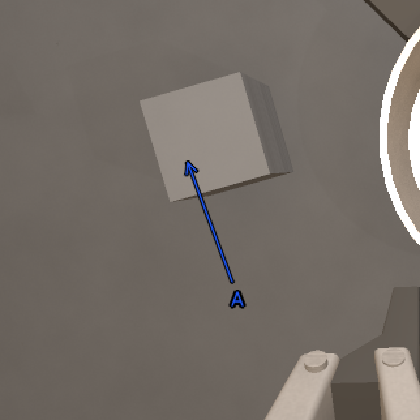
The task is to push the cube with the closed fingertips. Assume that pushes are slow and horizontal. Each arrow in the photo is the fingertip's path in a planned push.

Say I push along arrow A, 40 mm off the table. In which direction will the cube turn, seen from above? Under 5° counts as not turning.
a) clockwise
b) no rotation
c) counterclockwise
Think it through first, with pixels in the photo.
The push goes from (232, 282) to (187, 162).
In the photo, it goes mostly up.
The center of mass is at (223, 139). Projected to the push's height, it's at (210, 138).
The push's line passes left of the center of mass.
Pushing up, left of the center of mass, turns it clockwise.
Answer: a
